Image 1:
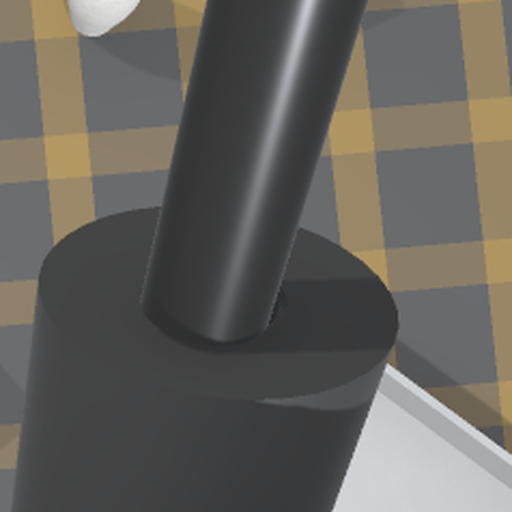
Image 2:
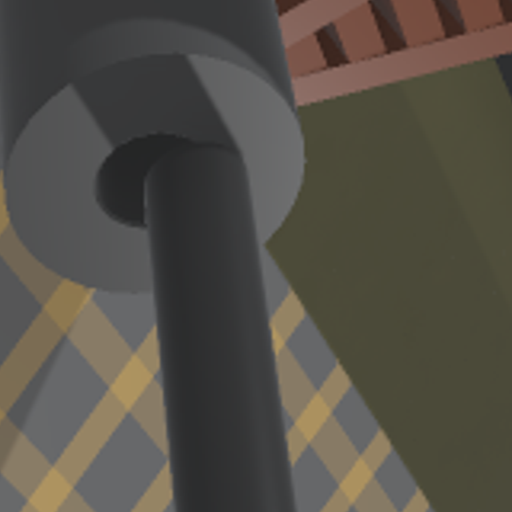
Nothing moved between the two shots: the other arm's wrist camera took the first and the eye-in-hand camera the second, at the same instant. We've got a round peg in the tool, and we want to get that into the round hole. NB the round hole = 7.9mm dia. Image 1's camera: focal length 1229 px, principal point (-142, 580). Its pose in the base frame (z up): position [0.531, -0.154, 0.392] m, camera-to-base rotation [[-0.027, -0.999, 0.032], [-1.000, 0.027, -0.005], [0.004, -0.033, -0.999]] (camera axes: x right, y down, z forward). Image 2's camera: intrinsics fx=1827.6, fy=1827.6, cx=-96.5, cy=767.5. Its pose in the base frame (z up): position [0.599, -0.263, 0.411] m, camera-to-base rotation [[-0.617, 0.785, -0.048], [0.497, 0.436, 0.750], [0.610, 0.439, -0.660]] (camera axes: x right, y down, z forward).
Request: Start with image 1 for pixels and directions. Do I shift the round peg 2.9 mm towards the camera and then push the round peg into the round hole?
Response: Not yet. That move goes the wrong way. Shift the round peg 2.9 mm away from the camera. Then slide it straight in.
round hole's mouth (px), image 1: (214, 293)
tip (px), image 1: (204, 309)
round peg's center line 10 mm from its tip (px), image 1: (248, 141)
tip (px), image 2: (196, 185)
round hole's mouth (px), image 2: (153, 181)
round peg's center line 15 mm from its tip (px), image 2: (214, 338)
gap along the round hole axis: 0.6 mm
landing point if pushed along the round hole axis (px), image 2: (195, 179)
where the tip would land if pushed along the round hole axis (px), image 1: (202, 317)

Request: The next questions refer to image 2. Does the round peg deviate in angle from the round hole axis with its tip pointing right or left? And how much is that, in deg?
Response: 1.3 degrees right

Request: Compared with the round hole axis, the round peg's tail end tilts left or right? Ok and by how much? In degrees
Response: 1.3 degrees left
